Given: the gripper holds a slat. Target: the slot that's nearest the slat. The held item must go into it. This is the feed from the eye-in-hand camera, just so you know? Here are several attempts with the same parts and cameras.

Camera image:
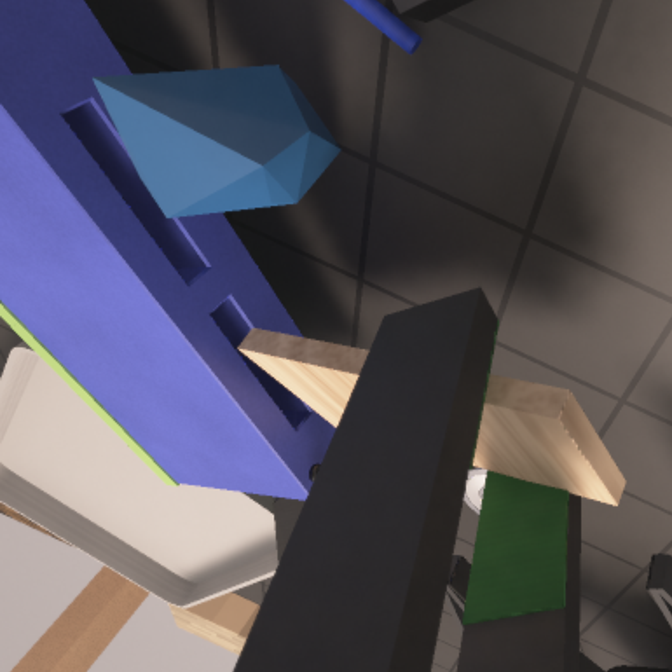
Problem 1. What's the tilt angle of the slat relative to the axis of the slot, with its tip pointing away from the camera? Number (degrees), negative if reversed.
4
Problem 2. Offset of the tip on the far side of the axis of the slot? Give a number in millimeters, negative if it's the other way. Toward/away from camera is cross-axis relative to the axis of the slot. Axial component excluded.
4
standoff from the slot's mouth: 7 mm

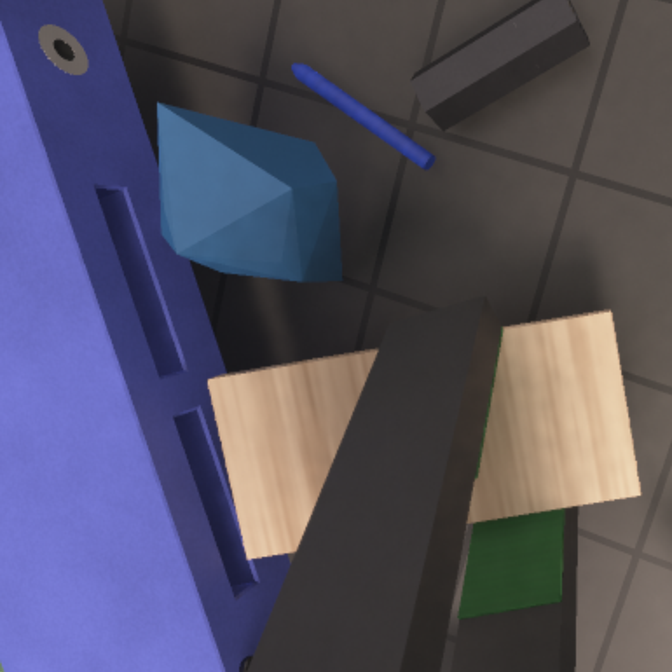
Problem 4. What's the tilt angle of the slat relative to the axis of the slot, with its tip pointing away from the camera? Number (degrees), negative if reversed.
-13
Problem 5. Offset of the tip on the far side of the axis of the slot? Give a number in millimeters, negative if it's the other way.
1
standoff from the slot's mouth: 4 mm

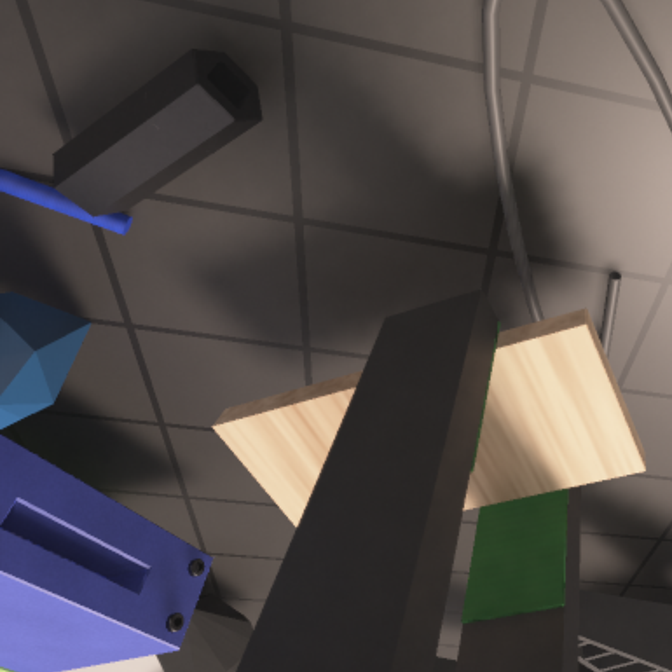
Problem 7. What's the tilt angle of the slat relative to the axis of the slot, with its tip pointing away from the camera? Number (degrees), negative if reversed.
0
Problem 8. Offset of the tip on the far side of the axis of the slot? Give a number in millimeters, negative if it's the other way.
-1
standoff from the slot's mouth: 58 mm

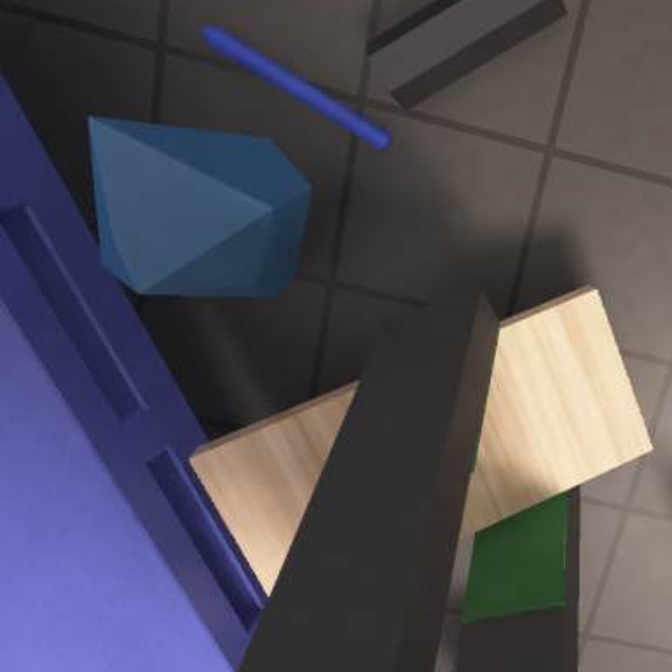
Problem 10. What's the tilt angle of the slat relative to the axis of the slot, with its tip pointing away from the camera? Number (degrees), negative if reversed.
-12
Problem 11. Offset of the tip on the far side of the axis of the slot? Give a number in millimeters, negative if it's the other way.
3
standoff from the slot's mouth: 5 mm

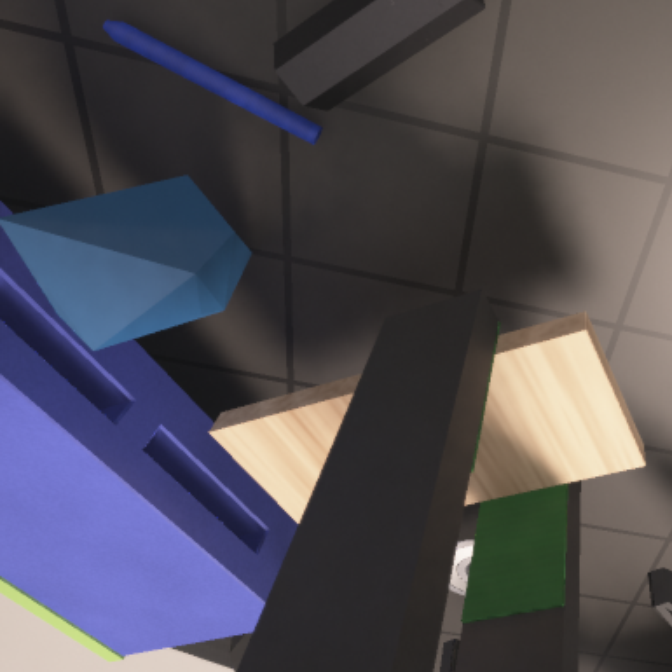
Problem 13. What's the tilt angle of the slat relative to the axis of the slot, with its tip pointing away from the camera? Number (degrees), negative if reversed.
0
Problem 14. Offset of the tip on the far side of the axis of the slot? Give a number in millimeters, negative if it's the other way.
0
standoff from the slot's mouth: 16 mm
